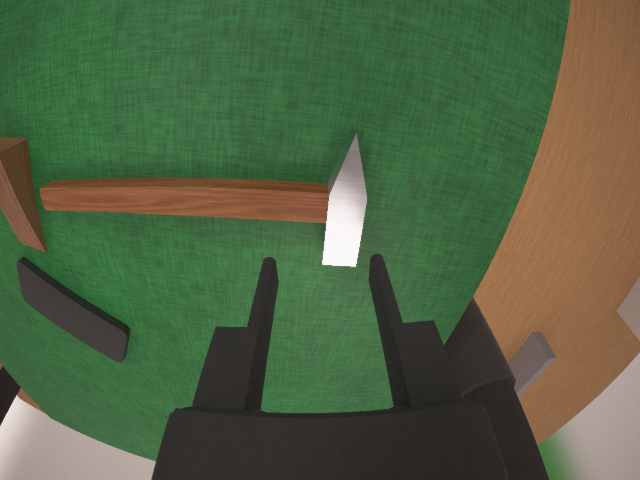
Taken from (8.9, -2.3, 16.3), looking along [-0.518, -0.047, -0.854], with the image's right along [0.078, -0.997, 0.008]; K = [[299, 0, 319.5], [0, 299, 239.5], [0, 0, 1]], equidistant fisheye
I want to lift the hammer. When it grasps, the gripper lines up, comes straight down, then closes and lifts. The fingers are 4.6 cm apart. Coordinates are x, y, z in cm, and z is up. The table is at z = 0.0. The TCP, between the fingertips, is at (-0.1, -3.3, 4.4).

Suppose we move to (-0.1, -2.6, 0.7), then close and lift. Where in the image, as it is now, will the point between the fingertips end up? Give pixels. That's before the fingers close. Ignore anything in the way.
(311, 233)

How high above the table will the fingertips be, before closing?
0.7 cm

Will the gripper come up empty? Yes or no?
Yes
